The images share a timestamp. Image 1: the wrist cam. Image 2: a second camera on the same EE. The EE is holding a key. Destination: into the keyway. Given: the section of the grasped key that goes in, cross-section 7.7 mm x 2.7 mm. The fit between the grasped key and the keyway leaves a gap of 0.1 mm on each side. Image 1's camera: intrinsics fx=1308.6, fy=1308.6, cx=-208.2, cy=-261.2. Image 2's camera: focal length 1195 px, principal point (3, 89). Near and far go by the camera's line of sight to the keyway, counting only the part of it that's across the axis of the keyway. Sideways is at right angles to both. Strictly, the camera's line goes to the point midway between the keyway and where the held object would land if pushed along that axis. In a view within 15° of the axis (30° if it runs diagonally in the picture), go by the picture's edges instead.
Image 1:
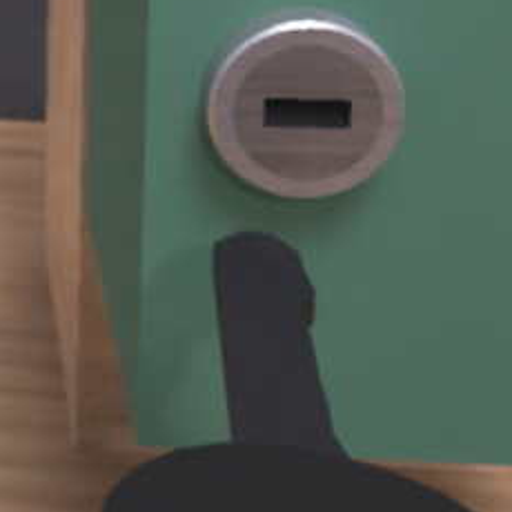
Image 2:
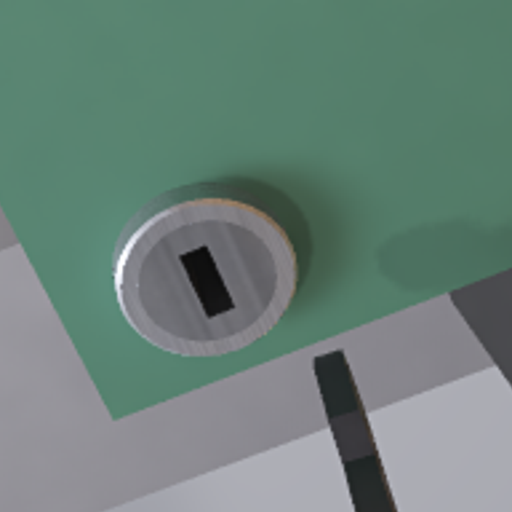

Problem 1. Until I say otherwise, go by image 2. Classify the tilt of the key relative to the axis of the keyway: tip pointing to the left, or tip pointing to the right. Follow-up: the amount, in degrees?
4.6° right
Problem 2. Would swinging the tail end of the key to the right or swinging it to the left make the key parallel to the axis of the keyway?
Right
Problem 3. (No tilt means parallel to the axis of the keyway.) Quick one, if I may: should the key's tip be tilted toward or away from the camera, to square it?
Away
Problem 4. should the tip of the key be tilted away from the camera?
yes
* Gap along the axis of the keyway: 9.7 mm
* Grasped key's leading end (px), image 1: (256, 246)
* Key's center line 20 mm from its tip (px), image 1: (280, 375)
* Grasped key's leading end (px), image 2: (330, 361)
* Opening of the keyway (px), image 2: (207, 281)
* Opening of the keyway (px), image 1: (307, 113)
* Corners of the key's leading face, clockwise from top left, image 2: (312, 357), (342, 348), (349, 365), (320, 374)
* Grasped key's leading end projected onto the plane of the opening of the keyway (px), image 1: (231, 189)
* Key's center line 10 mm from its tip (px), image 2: (357, 447)
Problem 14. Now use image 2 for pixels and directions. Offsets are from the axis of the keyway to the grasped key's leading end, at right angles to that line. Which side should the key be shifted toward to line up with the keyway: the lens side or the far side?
the lens side
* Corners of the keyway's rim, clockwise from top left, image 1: (264, 97), (351, 99), (350, 129), (262, 126)
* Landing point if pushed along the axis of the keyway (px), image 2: (305, 304)
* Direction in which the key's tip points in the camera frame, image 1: [0.26, -0.10, 0.96]
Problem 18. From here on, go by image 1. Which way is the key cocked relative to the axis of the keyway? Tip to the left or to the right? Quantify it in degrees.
5.5° right
